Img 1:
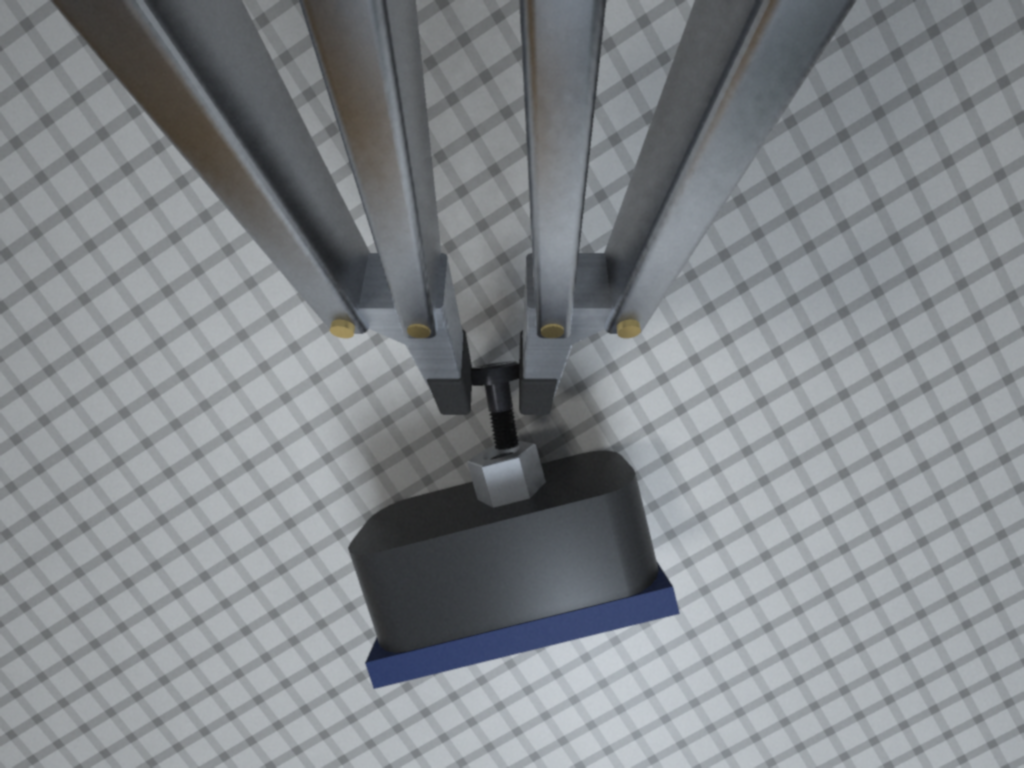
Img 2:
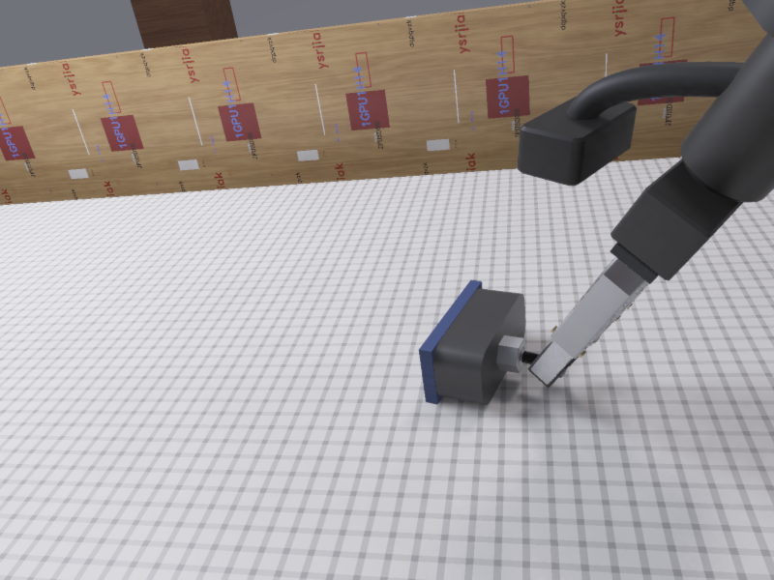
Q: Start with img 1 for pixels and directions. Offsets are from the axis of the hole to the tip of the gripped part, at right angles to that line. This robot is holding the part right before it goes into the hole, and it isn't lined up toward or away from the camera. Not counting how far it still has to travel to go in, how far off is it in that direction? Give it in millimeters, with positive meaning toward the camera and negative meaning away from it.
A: +1.8 mm

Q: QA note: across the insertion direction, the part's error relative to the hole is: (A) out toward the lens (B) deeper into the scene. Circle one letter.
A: A

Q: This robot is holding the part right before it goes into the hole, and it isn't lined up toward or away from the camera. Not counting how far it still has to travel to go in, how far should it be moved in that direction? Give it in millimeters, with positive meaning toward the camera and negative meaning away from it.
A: -1.8 mm

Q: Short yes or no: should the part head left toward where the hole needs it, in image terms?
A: Yes

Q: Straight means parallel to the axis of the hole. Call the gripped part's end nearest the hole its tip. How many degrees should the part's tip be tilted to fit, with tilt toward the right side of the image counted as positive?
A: 6.0°
